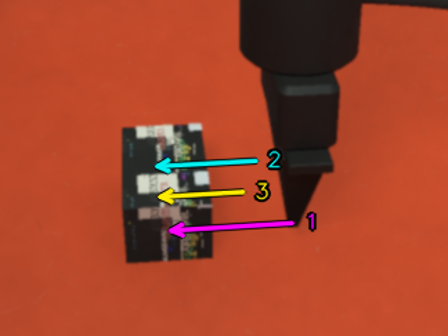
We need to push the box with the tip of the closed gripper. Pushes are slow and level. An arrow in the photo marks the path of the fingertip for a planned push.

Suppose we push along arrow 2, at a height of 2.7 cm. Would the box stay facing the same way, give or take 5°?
No
